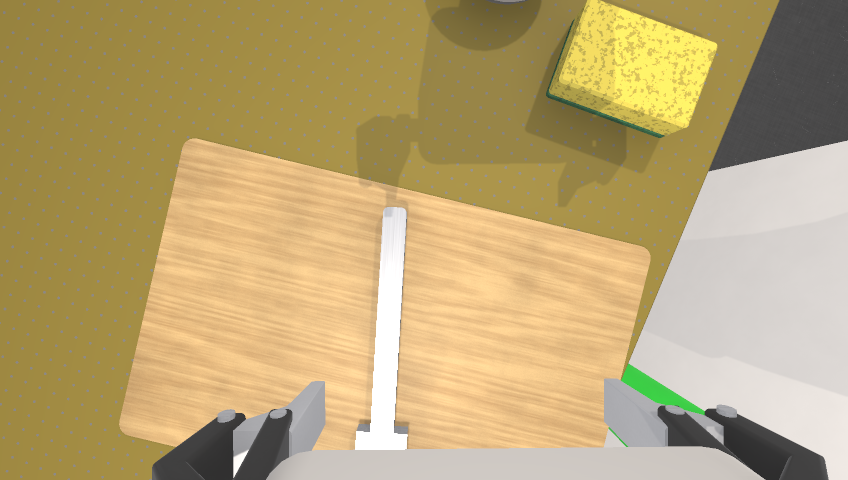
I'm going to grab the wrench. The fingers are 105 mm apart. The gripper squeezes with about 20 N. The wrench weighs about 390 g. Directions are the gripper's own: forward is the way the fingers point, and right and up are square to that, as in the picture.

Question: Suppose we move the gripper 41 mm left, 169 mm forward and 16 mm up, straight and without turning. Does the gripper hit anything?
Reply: Yes.

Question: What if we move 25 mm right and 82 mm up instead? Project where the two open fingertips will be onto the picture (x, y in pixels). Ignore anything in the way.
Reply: [390, 184] and [671, 182]

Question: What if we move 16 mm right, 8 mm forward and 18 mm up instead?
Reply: [370, 347] and [633, 344]

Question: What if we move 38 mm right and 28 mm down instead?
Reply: [427, 475] and [705, 473]

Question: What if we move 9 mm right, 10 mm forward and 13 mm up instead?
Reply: [354, 358] and [613, 355]

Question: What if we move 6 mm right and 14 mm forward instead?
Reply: [349, 386] and [602, 384]

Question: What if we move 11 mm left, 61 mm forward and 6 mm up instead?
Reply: [337, 338] and [526, 337]

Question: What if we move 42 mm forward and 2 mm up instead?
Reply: [349, 357] and [559, 355]

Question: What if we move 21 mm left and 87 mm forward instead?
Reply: [330, 335] and [497, 334]
